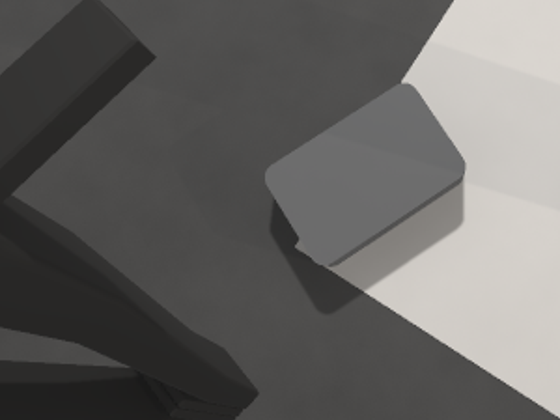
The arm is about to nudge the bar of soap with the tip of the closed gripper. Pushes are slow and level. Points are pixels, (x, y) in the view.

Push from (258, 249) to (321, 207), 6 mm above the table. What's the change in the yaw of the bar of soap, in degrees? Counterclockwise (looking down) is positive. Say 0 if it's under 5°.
0
